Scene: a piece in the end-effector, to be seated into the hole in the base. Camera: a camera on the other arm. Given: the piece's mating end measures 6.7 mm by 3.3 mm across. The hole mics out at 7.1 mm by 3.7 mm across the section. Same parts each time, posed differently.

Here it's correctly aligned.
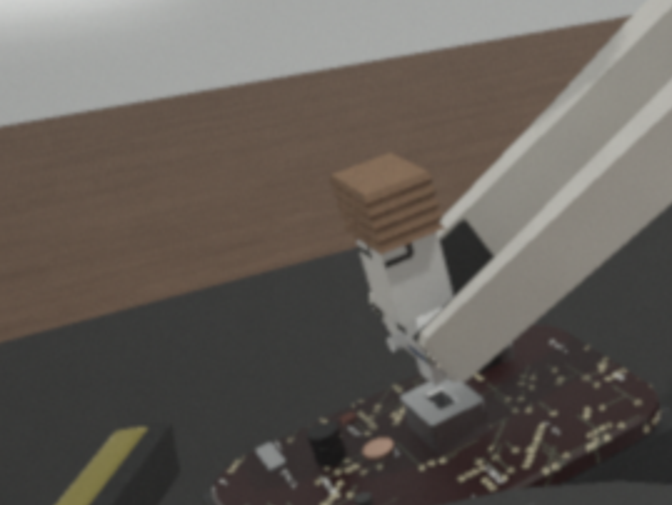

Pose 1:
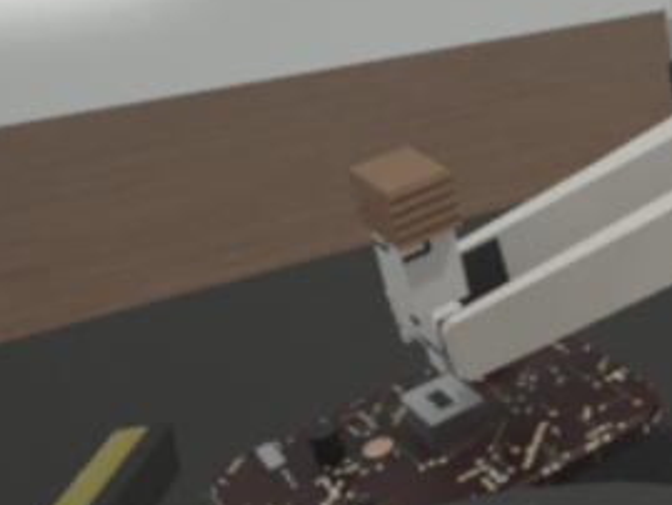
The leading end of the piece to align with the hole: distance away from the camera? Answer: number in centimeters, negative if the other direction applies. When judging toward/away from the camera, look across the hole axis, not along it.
-0.27
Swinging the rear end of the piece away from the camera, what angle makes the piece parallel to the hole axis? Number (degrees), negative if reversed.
4
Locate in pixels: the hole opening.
(441, 398)
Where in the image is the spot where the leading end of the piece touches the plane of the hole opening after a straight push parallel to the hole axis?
(451, 388)

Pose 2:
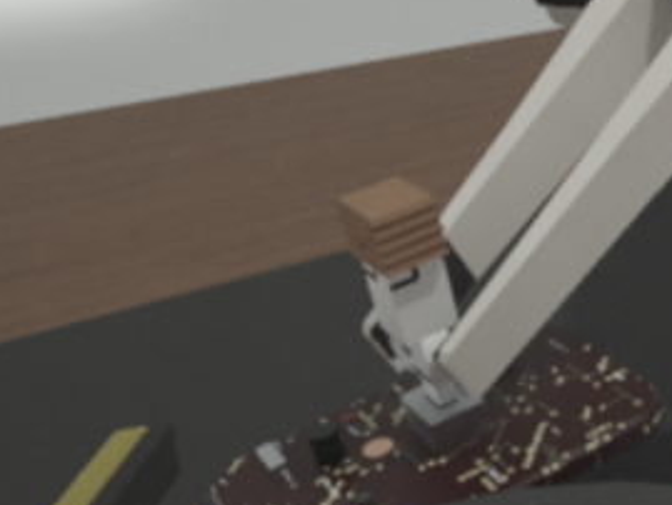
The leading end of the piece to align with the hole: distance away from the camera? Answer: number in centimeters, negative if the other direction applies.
-0.01
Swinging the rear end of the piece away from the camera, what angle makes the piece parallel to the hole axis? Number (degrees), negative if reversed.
0
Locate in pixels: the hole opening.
(441, 398)
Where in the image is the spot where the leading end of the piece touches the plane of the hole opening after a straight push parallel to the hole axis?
(440, 398)

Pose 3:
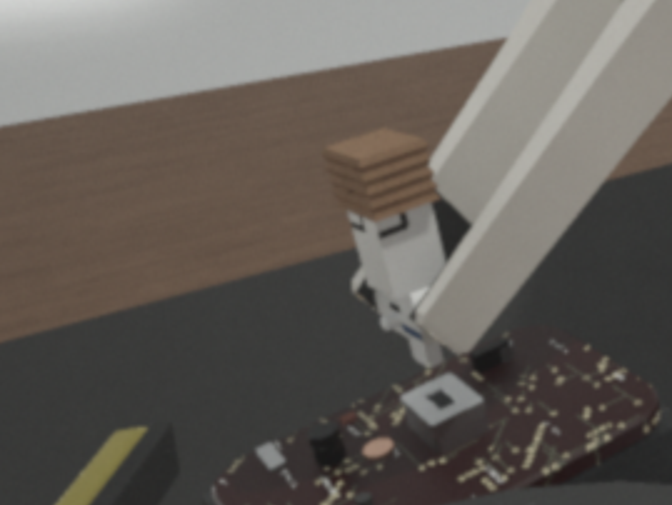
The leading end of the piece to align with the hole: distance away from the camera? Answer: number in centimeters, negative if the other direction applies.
0.37
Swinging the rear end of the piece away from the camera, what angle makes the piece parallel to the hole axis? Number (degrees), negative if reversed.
-5
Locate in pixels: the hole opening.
(441, 398)
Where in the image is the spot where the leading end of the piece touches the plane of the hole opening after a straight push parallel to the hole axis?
(442, 407)

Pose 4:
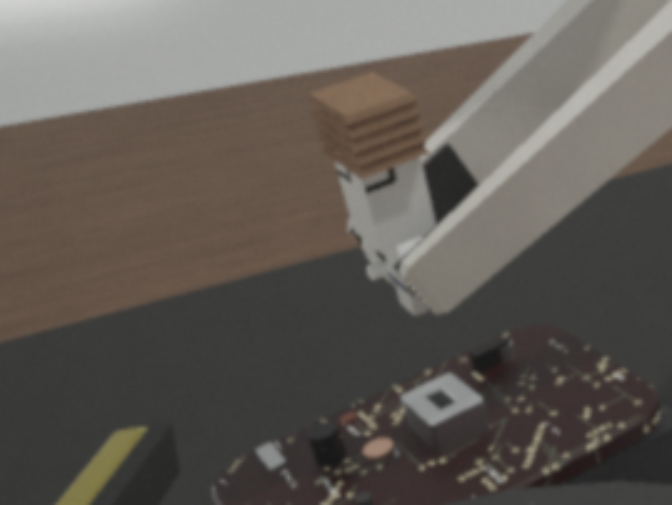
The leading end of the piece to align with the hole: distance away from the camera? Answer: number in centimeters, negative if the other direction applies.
0.00
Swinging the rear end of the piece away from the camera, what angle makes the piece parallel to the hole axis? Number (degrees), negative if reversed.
4
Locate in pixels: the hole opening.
(441, 398)
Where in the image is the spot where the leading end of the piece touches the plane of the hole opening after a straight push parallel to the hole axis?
(440, 398)

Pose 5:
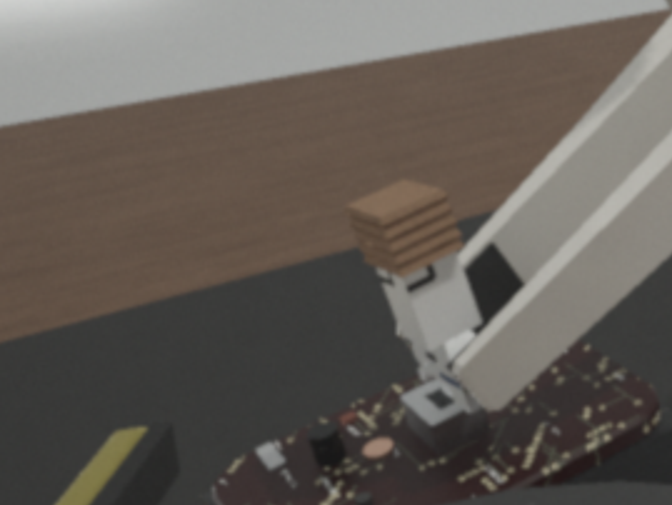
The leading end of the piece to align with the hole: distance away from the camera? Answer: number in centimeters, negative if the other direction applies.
0.95
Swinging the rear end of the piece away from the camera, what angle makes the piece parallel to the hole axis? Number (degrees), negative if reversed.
-5
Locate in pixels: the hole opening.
(441, 398)
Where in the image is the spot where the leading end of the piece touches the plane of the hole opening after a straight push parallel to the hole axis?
(472, 414)

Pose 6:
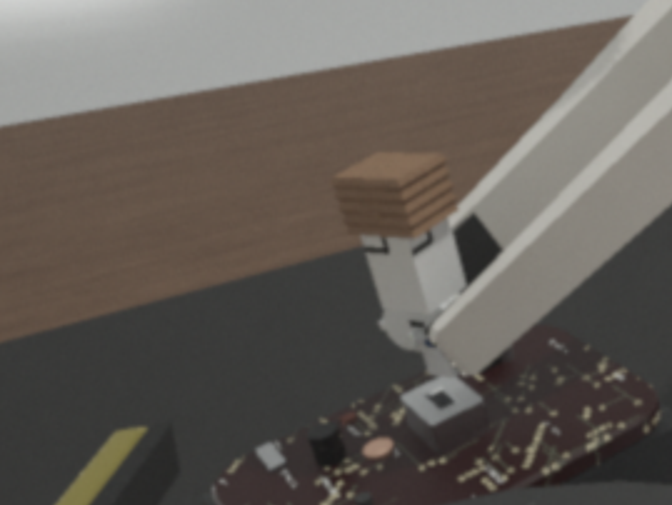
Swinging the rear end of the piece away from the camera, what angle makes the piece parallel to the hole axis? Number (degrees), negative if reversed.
-3
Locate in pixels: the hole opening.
(441, 398)
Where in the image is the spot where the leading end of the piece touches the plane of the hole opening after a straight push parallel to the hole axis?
(452, 396)

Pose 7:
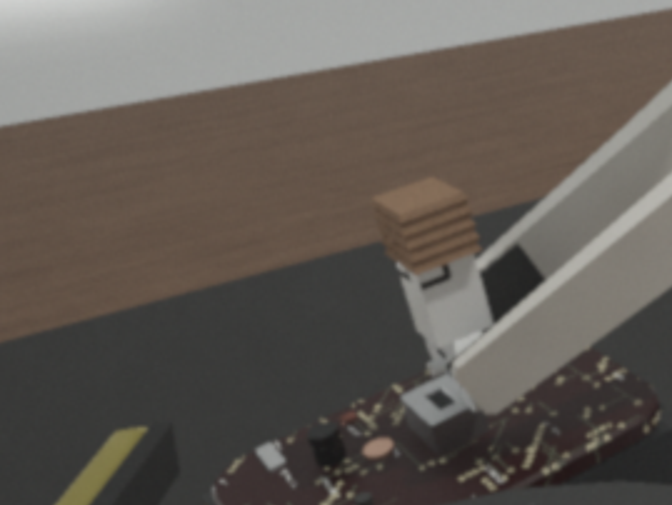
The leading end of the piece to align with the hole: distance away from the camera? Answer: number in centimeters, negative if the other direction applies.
0.70
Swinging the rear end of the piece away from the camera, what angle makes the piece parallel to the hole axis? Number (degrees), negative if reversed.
-5
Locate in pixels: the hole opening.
(441, 398)
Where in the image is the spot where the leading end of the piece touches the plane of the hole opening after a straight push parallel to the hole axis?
(477, 406)
